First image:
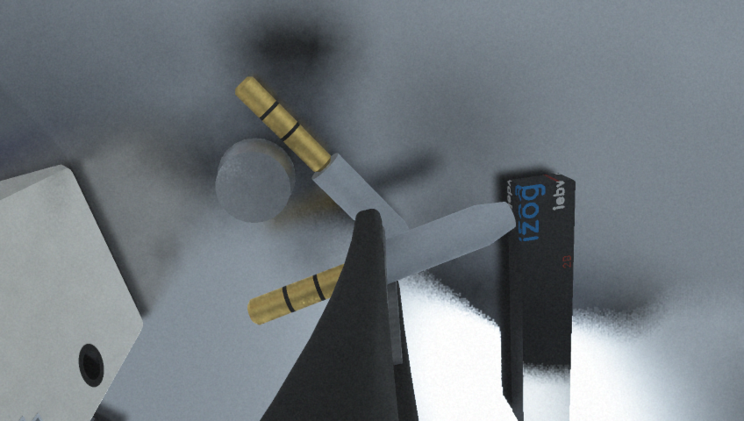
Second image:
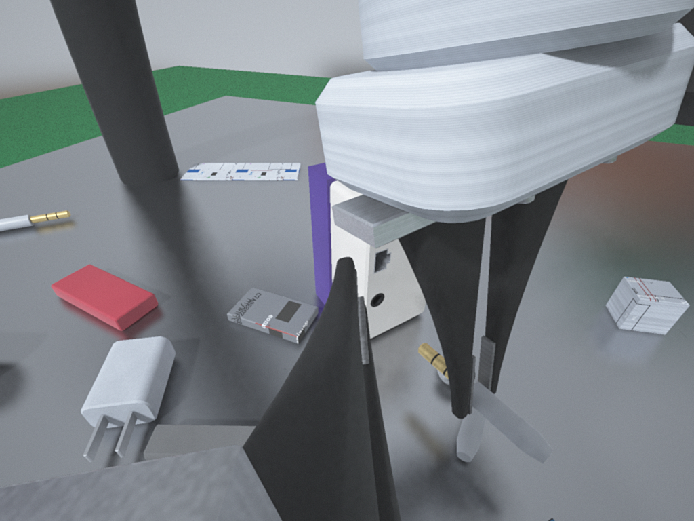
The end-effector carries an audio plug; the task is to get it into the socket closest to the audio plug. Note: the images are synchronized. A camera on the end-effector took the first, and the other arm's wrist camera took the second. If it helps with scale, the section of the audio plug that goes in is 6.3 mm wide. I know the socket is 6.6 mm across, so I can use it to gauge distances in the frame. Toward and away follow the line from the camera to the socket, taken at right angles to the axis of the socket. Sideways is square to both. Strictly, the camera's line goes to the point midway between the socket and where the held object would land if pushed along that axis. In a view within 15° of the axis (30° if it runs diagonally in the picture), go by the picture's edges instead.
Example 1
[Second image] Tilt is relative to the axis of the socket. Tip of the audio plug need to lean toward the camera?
No
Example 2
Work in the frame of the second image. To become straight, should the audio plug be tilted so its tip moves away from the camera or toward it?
It should be tilted so its tip moves away from the camera.
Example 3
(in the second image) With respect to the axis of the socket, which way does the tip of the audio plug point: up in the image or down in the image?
down
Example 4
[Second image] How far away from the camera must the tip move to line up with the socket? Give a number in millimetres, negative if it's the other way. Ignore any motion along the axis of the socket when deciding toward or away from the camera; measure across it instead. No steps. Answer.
-2
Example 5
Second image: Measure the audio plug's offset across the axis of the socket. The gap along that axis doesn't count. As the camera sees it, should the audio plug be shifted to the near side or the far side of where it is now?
the near side
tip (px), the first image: (251, 313)
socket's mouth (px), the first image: (91, 365)
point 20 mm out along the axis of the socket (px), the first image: (178, 339)
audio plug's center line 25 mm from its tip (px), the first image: (351, 275)
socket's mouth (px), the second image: (377, 300)
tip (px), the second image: (421, 346)
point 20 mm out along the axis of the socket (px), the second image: (400, 322)
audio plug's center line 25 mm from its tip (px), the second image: (462, 382)
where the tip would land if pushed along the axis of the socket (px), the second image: (377, 302)
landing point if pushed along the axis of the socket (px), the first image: (95, 360)
